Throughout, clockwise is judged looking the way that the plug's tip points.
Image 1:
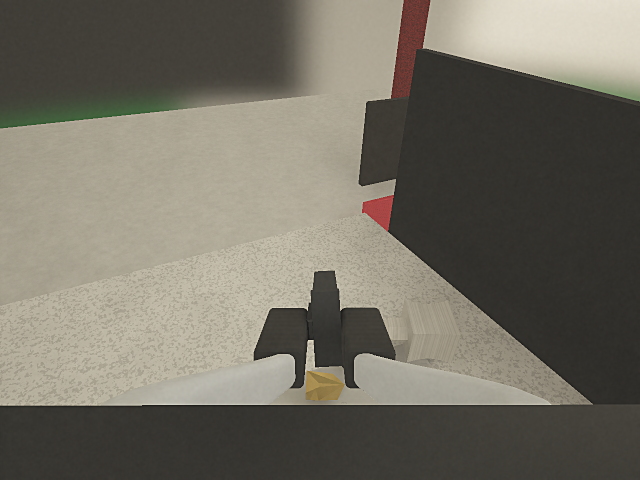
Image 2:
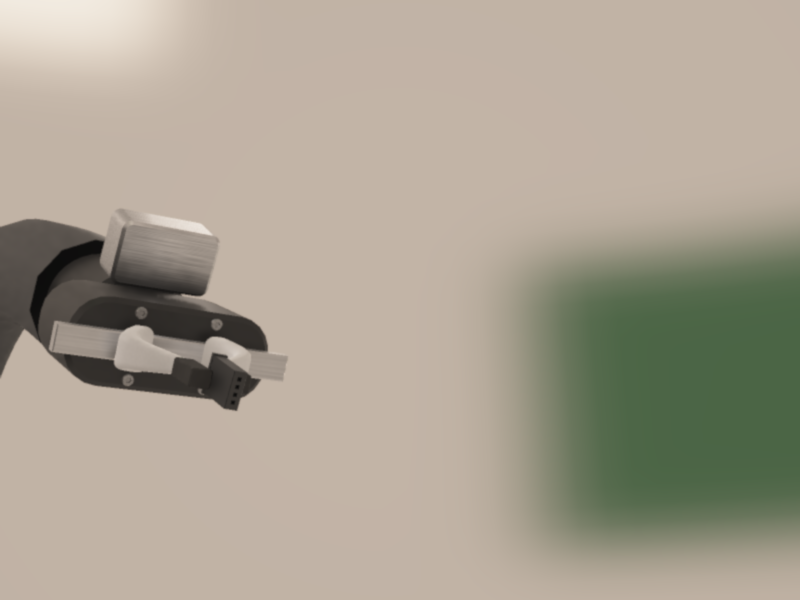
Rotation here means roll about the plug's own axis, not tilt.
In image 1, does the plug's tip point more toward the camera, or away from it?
Away
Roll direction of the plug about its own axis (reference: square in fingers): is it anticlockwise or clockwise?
Anticlockwise
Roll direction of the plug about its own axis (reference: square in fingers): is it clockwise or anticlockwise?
Anticlockwise
